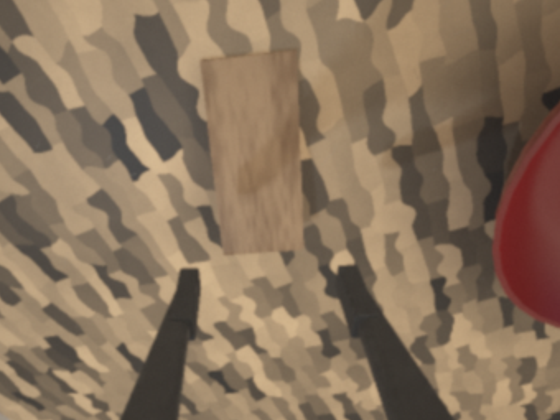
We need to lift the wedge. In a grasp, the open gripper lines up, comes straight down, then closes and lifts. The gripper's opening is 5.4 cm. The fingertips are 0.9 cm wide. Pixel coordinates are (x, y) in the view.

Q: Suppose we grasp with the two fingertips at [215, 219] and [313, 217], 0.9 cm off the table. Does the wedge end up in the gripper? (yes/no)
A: yes
